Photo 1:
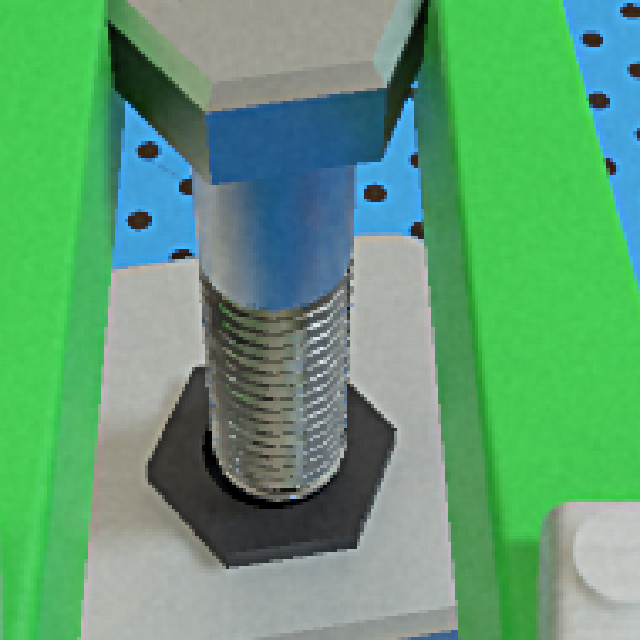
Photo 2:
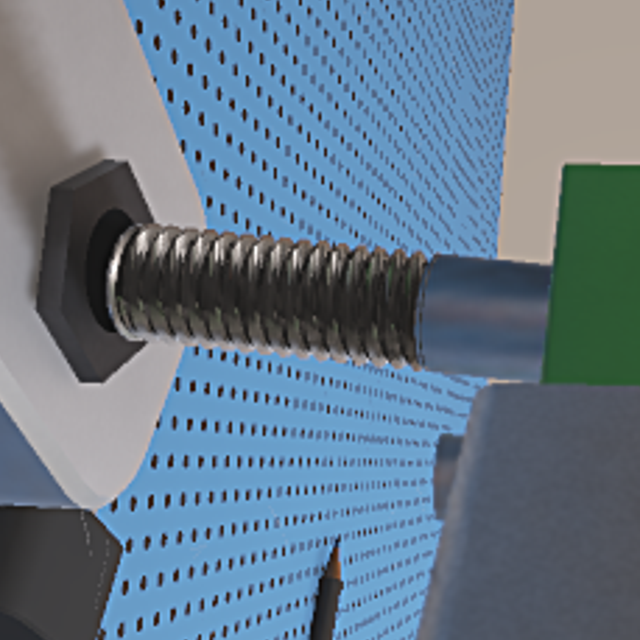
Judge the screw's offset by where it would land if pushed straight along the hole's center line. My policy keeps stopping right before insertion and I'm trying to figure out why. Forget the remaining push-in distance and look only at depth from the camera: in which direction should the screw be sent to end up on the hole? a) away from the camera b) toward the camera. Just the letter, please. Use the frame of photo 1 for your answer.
a
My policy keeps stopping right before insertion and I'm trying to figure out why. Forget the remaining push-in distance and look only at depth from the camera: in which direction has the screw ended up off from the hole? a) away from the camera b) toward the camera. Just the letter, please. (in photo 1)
b
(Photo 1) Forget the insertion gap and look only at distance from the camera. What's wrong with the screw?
Too close to the camera.
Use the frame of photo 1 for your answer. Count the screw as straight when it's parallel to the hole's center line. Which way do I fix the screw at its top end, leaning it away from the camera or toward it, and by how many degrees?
Away from the camera, 5°
